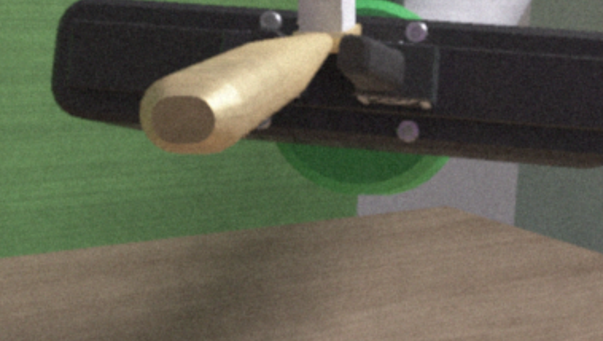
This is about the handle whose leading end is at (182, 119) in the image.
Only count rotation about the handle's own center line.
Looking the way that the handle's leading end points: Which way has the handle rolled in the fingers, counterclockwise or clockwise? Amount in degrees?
5 degrees clockwise
